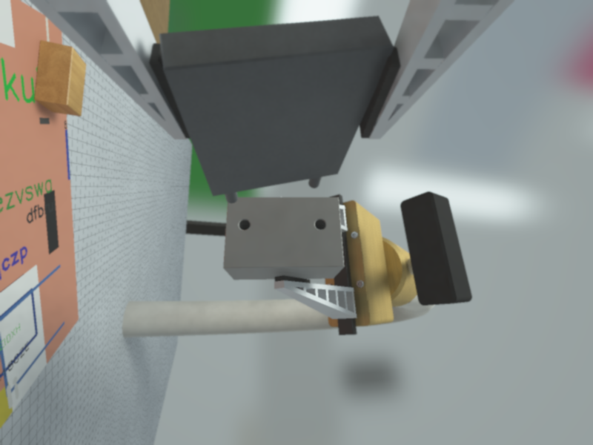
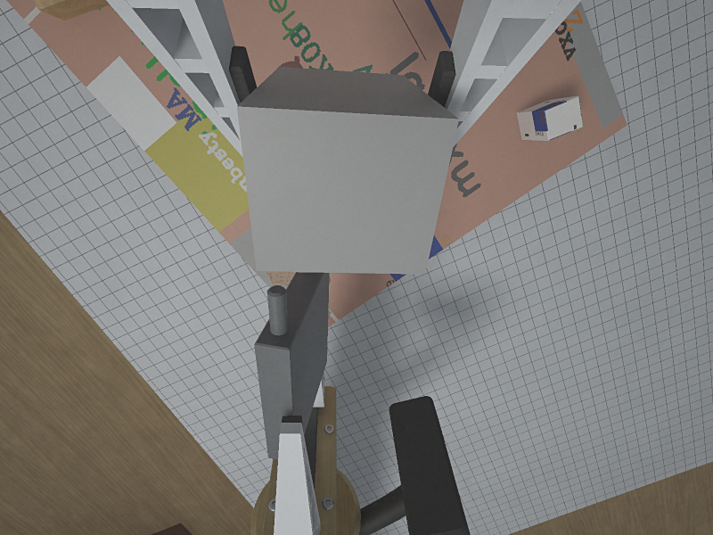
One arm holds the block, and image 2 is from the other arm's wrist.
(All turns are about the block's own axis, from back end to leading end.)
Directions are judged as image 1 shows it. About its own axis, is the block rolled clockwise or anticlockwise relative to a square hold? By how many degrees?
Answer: anticlockwise, 12.1 degrees
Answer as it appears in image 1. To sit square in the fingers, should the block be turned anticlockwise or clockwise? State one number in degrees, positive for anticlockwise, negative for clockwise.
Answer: -12.1
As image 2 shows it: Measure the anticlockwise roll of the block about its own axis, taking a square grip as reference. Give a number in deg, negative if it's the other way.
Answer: -12.1
